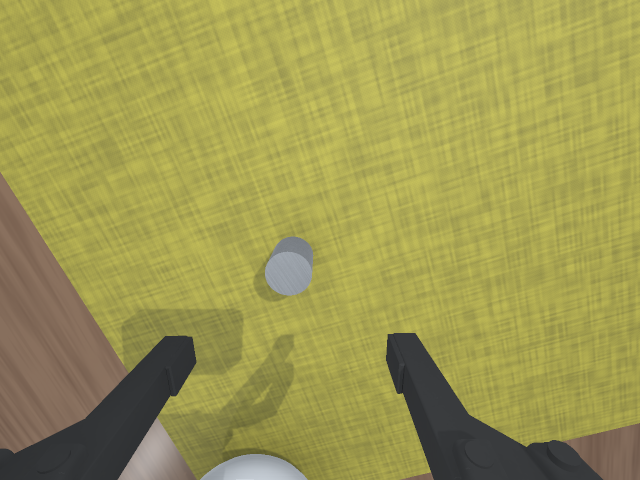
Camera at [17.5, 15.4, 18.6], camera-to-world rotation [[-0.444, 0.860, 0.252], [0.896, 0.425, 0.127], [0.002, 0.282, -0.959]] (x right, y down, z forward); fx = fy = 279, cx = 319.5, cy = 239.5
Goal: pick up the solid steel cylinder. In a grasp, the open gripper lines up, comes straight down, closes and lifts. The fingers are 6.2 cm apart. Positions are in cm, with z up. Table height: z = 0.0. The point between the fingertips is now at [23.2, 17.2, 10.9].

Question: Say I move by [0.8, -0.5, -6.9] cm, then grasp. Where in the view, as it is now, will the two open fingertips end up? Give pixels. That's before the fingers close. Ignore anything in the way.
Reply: [233, 277] and [343, 275]

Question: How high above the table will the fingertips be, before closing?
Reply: 4.1 cm

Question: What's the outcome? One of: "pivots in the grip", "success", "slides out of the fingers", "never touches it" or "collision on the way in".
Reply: never touches it

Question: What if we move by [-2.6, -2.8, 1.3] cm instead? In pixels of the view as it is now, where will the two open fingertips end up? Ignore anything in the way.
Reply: [97, 258] and [353, 255]

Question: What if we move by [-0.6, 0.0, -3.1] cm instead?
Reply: [230, 290] and [377, 288]
